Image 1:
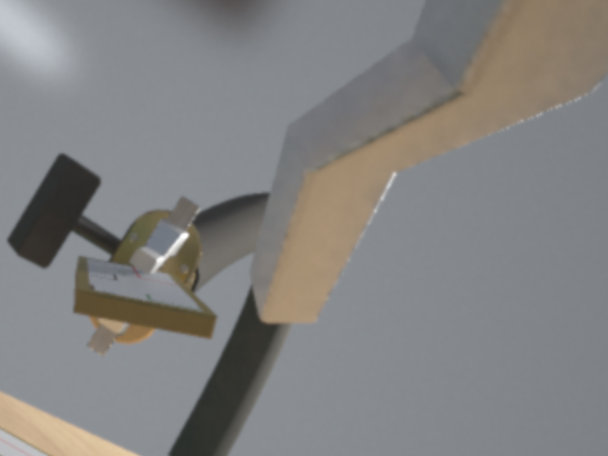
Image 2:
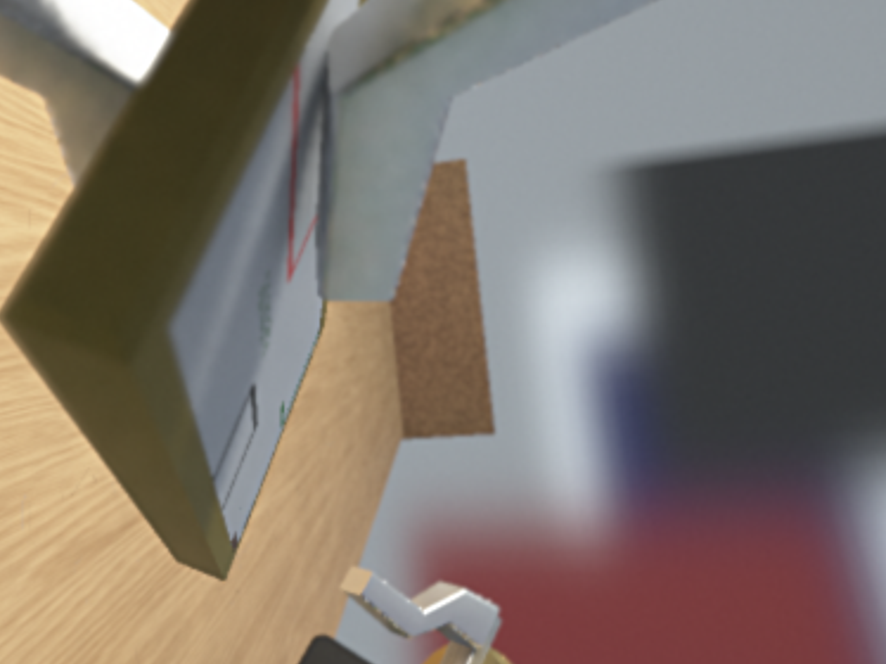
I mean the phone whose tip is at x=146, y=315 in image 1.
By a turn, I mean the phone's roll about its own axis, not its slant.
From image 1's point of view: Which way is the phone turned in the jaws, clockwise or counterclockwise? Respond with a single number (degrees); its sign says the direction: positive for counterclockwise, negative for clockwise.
+20.2
